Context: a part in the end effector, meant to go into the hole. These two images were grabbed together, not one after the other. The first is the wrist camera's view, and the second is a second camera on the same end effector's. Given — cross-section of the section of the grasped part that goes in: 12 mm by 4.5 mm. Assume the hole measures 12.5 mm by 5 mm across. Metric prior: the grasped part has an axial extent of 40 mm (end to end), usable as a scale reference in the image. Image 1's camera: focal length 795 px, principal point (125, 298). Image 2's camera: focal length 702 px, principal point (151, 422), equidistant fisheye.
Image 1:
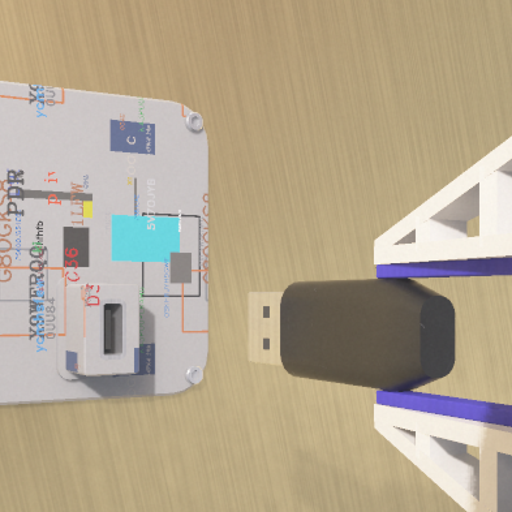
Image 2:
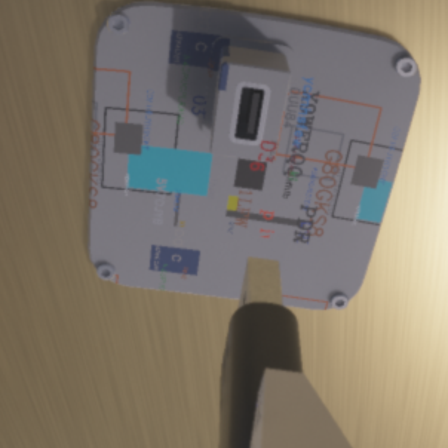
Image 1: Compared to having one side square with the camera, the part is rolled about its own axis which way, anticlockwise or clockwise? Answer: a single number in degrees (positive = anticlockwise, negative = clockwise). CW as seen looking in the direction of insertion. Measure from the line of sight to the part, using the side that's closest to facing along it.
4
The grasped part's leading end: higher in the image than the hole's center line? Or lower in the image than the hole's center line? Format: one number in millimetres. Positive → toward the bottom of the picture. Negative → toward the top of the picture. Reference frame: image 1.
-2.7
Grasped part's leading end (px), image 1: (258, 326)
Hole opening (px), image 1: (112, 329)
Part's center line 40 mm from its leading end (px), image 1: (437, 336)
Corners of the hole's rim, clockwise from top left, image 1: (103, 303), (122, 303), (122, 354), (103, 355)
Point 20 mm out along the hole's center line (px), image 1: (149, 332)
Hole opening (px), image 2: (249, 114)
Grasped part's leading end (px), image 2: (256, 291)
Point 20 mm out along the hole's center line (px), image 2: (252, 152)
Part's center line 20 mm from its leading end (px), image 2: (259, 387)
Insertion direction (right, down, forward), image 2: [0.09, -0.73, 0.68]
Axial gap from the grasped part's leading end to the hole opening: 62.3 mm
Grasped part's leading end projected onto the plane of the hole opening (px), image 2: (247, 125)
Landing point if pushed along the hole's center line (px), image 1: (112, 318)
